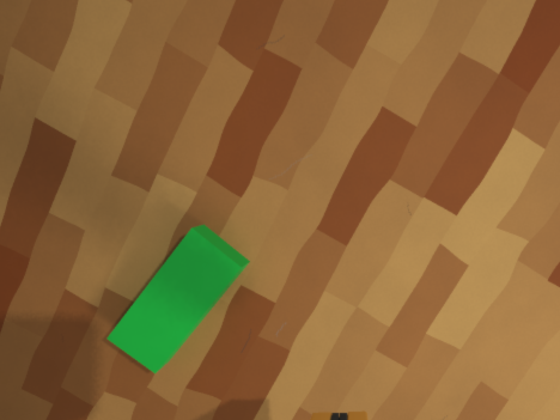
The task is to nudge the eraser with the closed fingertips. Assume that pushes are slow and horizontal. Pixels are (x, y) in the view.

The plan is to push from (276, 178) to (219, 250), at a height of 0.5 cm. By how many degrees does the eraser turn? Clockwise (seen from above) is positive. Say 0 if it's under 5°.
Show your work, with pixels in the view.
In the view, it goes mostly down.
The center of mass is at (179, 299).
The push's line passes through the center of mass.
Pushing down, through the center of mass, slides it with almost no turn.
Answer: 0
